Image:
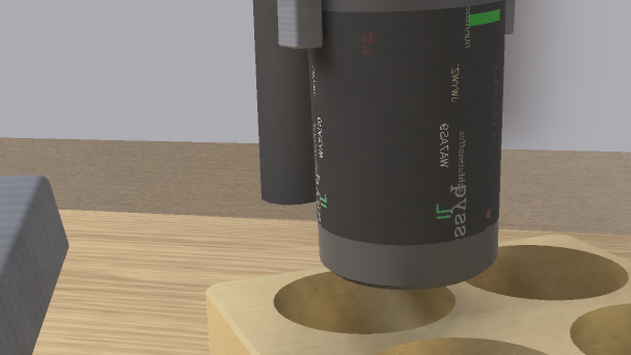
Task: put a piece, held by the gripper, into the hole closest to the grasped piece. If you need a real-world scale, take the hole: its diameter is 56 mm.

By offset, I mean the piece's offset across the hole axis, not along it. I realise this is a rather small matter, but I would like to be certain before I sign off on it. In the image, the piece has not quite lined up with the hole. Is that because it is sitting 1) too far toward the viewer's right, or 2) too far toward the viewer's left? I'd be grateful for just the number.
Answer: 1

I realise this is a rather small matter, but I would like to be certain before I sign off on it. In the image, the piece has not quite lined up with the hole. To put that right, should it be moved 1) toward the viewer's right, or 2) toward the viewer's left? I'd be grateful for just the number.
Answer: 2

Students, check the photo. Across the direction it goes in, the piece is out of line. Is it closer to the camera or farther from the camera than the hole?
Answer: Farther

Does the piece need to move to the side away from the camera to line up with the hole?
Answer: No

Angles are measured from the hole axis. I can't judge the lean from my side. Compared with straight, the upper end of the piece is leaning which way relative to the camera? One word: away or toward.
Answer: toward

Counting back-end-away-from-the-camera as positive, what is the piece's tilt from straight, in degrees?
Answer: -3 degrees

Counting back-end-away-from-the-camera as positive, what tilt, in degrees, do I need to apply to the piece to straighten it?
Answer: 3 degrees
